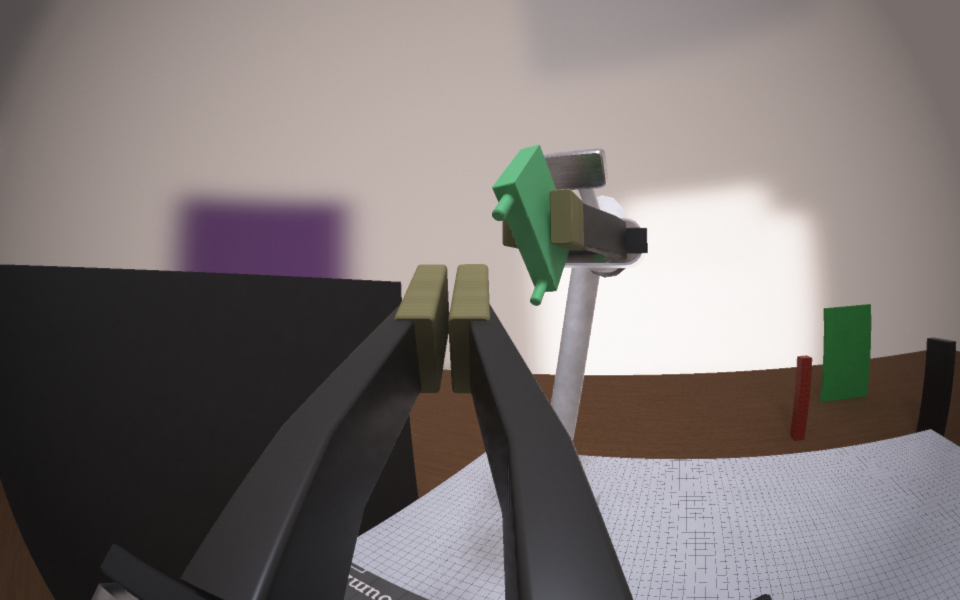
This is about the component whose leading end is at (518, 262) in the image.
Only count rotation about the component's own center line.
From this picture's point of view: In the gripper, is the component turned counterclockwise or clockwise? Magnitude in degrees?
6.2° counterclockwise
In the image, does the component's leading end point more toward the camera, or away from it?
Toward
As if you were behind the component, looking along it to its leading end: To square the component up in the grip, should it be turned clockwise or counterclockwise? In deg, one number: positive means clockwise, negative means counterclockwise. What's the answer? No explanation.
-6.2
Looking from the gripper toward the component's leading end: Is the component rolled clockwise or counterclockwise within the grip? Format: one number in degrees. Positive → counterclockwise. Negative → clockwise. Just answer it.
-6.2
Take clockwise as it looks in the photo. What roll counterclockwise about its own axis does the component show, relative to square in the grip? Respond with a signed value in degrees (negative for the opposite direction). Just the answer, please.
6.2
